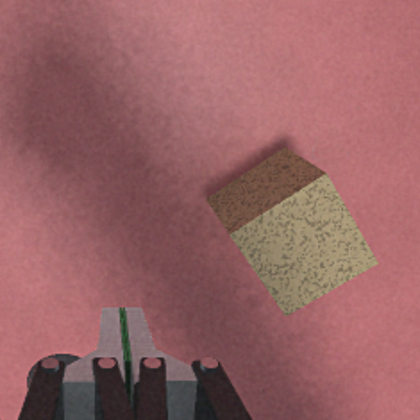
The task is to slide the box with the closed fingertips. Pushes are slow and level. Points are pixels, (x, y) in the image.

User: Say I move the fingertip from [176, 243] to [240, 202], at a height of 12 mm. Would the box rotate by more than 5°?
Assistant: Yes.
